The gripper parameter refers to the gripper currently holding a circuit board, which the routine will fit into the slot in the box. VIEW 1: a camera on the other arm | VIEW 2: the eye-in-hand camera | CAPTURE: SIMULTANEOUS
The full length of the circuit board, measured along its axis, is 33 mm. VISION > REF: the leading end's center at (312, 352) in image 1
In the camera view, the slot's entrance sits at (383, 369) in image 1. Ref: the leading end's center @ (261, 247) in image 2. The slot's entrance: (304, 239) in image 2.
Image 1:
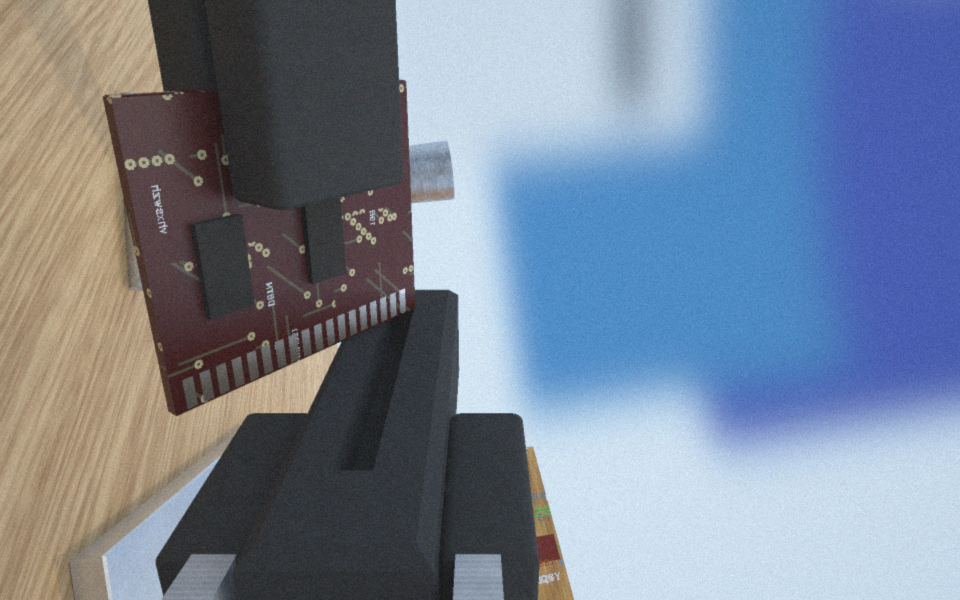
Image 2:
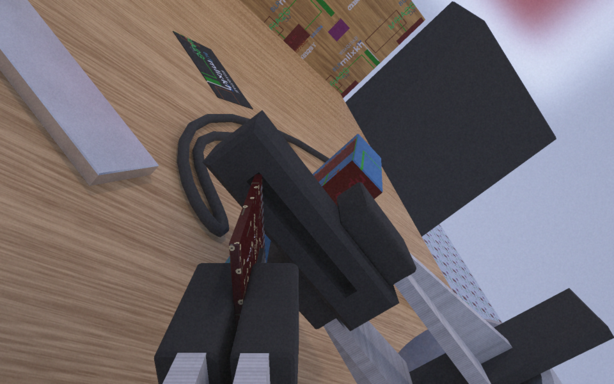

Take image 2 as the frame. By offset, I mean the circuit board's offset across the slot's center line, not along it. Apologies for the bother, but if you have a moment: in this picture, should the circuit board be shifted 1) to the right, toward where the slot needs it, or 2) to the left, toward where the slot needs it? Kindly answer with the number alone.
1
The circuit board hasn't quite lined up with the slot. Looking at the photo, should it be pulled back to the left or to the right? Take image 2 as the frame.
It should be pulled back to the right.
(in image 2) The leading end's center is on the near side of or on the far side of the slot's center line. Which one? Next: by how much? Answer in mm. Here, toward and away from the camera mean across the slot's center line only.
3.6 mm to the far side
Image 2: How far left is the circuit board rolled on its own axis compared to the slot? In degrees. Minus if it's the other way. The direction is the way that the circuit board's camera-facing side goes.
-37
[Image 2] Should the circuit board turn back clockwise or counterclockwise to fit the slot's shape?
counterclockwise
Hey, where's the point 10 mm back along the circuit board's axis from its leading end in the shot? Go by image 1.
(305, 281)
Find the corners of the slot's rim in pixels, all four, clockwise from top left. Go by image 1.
(389, 307), (414, 307), (373, 470), (332, 470)
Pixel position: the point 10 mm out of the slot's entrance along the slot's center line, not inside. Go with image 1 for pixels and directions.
(378, 295)
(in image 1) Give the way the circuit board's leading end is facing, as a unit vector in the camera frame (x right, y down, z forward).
[0.00, 0.93, 0.37]
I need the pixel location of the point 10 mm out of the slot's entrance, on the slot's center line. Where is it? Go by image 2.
(304, 260)
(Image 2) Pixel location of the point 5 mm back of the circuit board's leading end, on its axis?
(259, 257)
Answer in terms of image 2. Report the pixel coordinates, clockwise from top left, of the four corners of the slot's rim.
(246, 181), (258, 172), (357, 290), (345, 298)
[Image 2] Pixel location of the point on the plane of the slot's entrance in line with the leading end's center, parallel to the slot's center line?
(262, 246)
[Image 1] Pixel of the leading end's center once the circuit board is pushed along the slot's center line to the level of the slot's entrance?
(312, 353)
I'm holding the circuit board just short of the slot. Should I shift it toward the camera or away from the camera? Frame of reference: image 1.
I should shift it toward the camera.
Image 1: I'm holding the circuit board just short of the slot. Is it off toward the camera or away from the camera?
It's off away from the camera.
